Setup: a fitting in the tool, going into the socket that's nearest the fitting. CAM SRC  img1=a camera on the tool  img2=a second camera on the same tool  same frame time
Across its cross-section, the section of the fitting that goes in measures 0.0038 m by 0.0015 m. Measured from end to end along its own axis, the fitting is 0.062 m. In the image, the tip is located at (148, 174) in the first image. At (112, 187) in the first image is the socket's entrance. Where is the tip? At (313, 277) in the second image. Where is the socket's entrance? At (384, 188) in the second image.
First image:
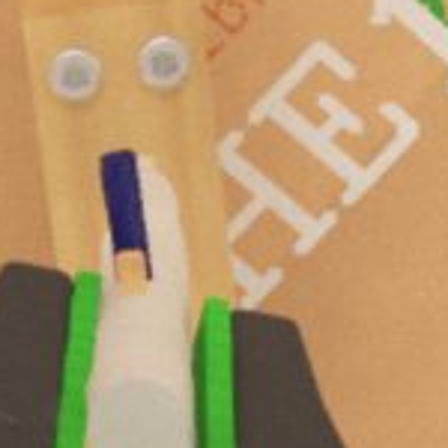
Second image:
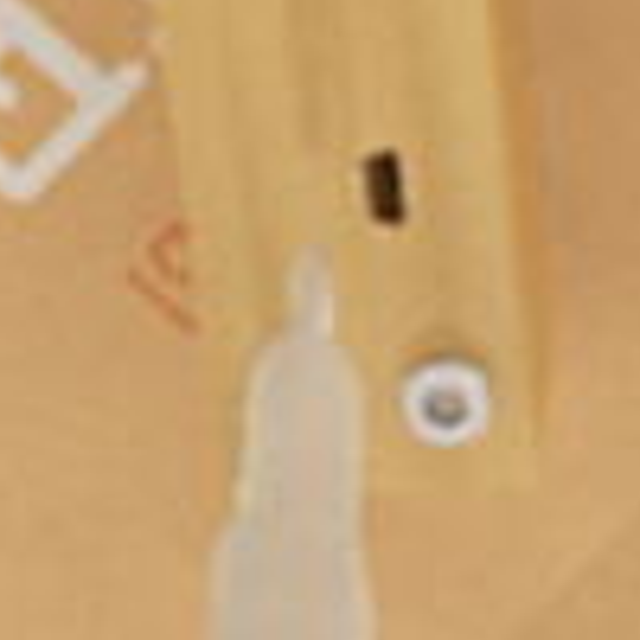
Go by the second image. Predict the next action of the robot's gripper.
Tilt the fitting's tail end 6° to the left and 3° toward the viewer, pivoting on its tip. Shift the fitting 2.2 mm to the right and 3.5 mm toward the viewer. Then slide it straight in.
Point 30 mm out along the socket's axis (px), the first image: (136, 319)
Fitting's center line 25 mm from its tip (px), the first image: (146, 257)
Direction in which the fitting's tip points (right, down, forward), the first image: [-0.02, -0.19, 0.98]
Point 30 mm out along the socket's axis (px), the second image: (313, 458)
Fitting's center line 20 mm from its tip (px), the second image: (299, 495)
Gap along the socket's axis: 4.9 mm
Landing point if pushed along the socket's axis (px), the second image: (324, 238)
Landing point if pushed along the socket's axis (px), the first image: (144, 157)
